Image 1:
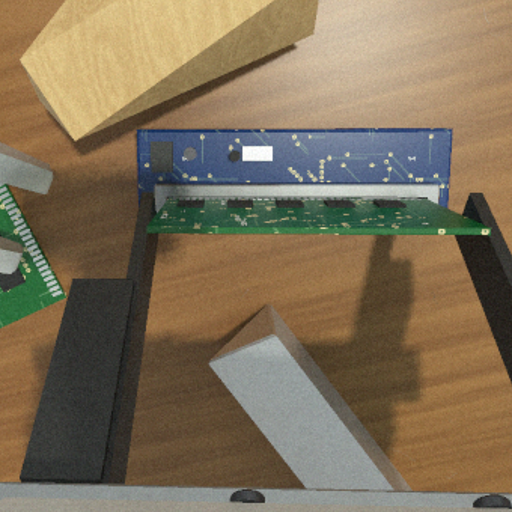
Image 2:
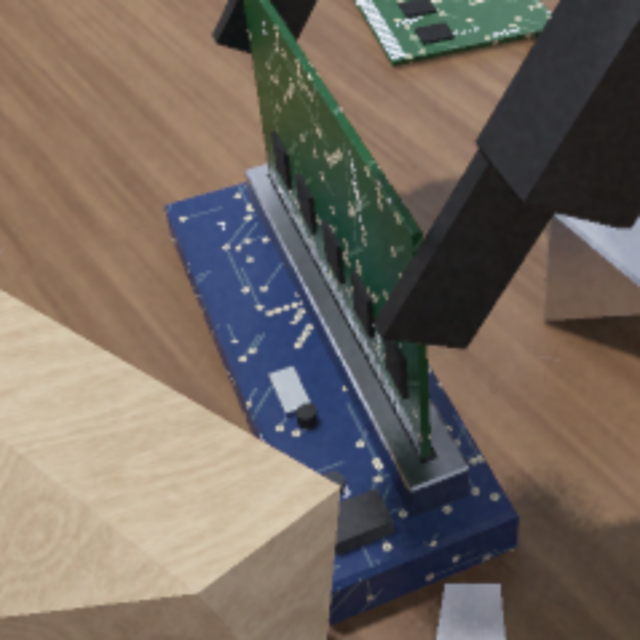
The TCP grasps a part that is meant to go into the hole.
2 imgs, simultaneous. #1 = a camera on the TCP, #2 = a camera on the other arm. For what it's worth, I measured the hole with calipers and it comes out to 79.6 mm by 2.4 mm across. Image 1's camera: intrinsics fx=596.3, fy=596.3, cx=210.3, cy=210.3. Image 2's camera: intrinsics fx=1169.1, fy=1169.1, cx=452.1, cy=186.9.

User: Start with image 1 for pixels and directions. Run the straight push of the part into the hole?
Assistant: Yes. It's lined up and straight, so push it straight in.
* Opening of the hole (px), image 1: [295, 201]
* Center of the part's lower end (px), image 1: [296, 200]
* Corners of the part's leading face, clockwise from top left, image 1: [174, 197], [420, 198], [419, 203], [174, 202]
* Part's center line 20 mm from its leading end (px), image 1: [303, 211]
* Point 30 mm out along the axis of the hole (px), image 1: [307, 218]
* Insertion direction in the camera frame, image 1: [0.04, -0.16, 0.99]
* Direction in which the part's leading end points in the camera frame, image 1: [0.04, -0.16, 0.99]
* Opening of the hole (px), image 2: [341, 297]
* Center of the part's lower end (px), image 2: [339, 297]
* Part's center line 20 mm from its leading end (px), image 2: [330, 213]
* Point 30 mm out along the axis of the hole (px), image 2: [327, 168]
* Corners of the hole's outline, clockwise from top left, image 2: [269, 177], [280, 174], [434, 452], [420, 458]
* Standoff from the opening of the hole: 0.0 cm
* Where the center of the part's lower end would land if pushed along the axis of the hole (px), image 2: [339, 297]
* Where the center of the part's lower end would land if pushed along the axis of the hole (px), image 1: [296, 200]
